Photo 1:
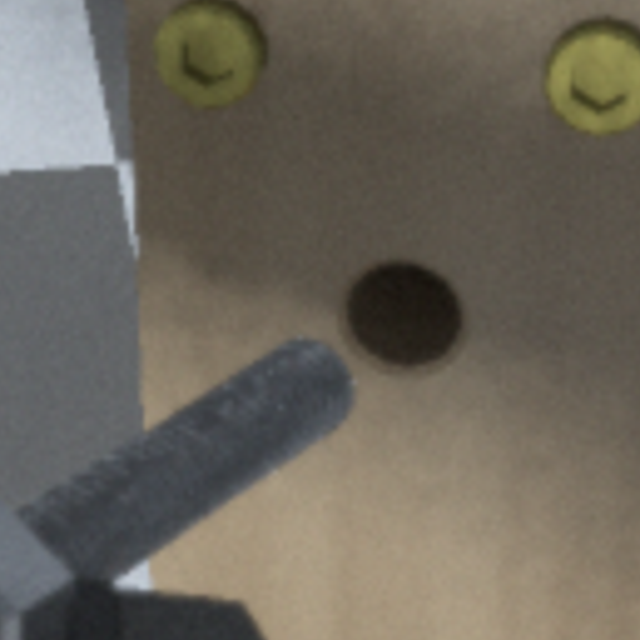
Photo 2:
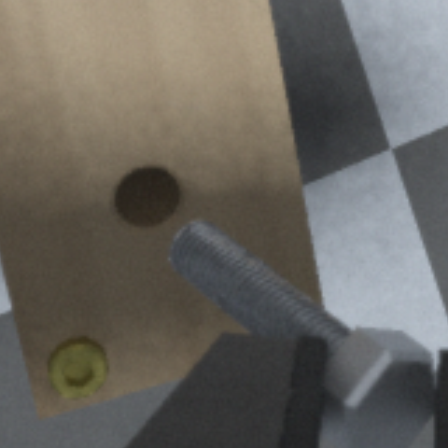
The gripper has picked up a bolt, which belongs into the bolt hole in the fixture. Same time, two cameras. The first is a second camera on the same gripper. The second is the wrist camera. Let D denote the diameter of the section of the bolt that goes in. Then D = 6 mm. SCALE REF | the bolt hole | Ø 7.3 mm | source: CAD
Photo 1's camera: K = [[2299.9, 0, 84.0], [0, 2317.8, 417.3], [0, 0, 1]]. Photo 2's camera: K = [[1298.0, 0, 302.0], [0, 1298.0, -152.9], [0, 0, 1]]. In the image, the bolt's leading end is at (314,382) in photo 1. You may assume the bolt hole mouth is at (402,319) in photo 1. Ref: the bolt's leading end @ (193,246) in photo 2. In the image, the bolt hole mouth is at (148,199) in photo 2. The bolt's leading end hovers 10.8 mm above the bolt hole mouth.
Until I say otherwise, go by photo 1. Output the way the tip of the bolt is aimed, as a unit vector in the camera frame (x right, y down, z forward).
[0.62, -0.37, 0.69]
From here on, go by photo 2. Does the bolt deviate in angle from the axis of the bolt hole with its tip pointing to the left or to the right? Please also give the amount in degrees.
21° left
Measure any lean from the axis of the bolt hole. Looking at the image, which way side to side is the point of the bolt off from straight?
Left
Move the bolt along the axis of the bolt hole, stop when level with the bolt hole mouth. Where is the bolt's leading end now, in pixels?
(178,199)
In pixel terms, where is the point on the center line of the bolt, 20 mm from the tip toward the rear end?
(303,334)
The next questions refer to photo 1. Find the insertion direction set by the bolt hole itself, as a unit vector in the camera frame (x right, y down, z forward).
[0.29, -0.49, 0.82]
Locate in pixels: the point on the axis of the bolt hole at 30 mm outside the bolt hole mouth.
(298,583)
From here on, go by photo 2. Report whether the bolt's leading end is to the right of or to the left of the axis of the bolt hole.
right
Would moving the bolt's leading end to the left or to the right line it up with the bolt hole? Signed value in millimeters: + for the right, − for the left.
-3.2
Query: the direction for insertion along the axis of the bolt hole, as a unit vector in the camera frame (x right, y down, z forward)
[-0.23, -0.19, 0.95]
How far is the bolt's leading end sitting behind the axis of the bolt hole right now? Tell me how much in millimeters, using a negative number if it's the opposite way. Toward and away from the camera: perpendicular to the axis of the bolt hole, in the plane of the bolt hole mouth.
+1.2
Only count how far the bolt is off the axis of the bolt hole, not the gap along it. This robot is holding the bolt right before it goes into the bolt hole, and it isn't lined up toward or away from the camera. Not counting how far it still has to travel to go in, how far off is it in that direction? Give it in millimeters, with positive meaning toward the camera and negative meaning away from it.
-1.2 mm
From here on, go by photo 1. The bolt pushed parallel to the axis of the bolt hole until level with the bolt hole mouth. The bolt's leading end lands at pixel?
(351,300)
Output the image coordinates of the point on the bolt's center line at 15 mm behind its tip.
(163,482)
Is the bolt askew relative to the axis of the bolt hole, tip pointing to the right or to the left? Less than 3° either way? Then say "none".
right
